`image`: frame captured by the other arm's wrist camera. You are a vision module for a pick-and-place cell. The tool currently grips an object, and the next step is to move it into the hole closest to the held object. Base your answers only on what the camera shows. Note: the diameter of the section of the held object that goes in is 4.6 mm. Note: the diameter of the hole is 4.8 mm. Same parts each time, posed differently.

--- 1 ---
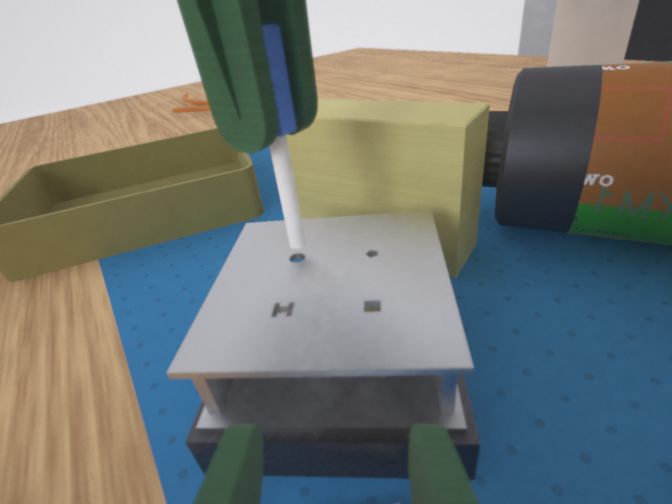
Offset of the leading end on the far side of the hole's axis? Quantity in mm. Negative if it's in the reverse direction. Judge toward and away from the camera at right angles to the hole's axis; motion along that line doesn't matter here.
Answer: 1.1

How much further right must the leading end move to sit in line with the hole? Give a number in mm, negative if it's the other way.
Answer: -1.0

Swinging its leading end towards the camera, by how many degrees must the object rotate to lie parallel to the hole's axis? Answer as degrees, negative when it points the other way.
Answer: -3.3
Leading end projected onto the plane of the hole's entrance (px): (300, 255)
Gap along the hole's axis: 3.6 mm

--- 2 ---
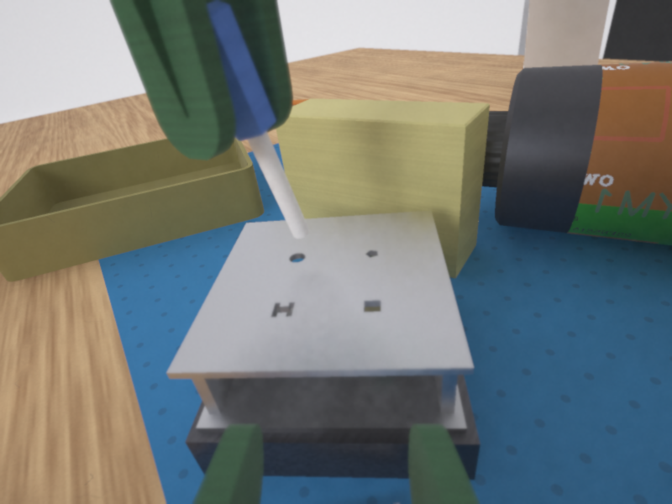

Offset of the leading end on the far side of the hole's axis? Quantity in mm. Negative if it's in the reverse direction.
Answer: -2.6

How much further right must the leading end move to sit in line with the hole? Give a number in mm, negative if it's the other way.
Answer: -2.5

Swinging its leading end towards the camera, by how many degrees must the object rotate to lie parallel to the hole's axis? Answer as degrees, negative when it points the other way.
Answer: 10.8
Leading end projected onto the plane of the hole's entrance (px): (306, 261)
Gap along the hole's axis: 9.5 mm

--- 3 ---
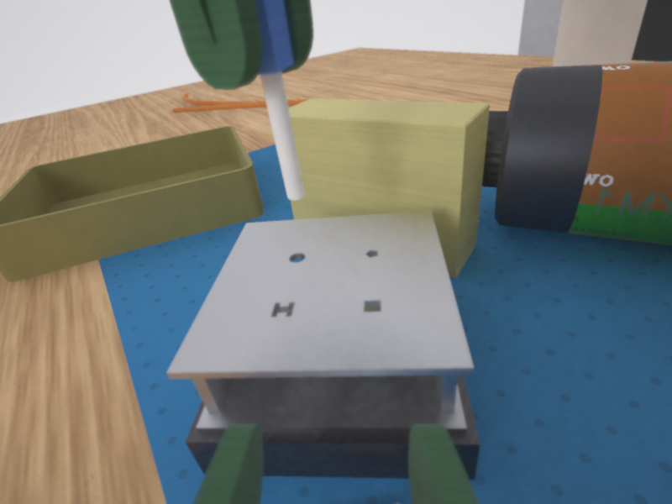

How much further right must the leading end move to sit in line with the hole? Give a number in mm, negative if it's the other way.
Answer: -3.0

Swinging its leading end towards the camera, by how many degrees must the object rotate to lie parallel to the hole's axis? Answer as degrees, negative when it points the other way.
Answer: 8.0
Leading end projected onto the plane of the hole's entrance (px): (307, 255)
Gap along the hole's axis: 19.2 mm

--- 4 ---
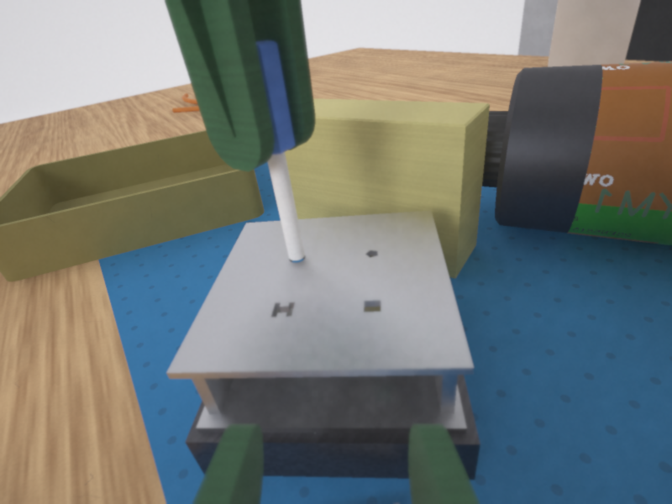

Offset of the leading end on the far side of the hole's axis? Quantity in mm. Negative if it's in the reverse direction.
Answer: 0.0

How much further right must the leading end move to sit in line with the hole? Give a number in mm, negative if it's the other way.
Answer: 0.0

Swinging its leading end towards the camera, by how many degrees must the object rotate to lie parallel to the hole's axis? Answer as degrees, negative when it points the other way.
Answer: 0.0
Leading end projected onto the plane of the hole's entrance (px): (297, 257)
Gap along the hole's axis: 0.7 mm

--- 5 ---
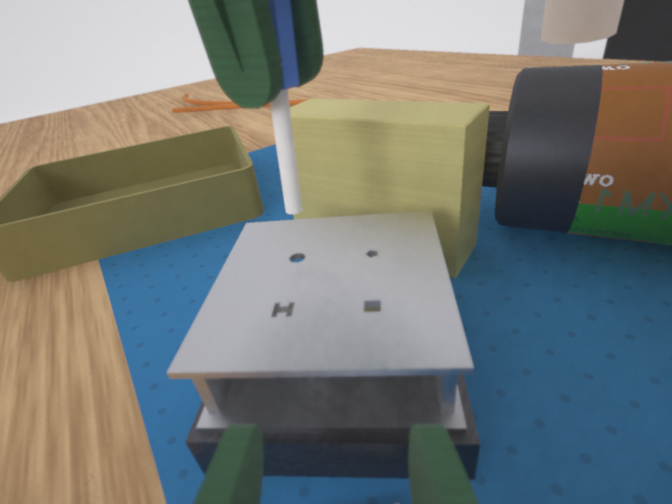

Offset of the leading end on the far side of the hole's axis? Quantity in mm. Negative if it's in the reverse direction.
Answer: 3.2

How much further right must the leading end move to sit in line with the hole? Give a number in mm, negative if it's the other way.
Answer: -1.8

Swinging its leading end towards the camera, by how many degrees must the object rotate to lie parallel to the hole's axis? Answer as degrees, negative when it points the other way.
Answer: -3.6
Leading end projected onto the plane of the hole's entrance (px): (302, 250)
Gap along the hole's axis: 13.3 mm

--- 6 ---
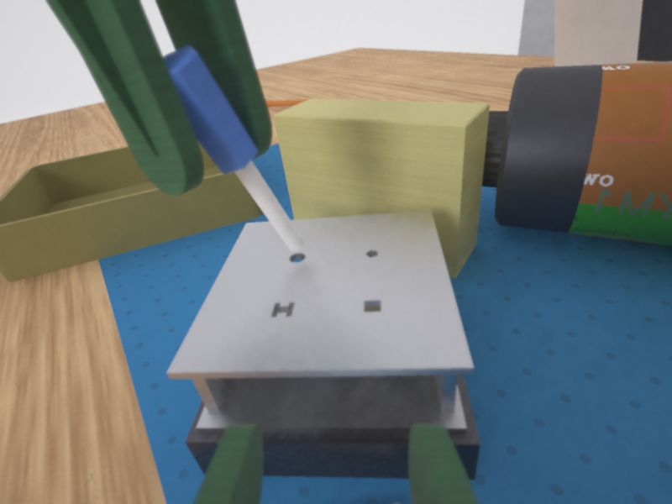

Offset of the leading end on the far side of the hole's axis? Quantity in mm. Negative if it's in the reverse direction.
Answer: -0.9

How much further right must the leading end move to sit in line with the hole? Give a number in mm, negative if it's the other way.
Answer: -0.5

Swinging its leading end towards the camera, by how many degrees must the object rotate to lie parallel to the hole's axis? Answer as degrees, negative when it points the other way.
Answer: 14.9
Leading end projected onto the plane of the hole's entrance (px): (299, 259)
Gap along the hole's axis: 4.9 mm

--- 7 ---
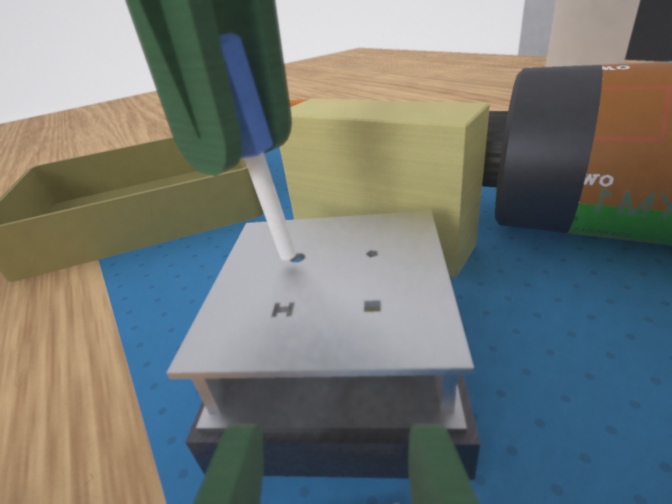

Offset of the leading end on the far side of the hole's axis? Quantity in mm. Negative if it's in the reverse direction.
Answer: -2.4

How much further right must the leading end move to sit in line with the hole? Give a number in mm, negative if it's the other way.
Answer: 2.3

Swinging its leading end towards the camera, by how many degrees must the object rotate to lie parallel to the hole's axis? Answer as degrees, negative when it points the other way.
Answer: 4.3
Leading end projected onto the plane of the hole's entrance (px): (290, 264)
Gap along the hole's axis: 3.2 mm
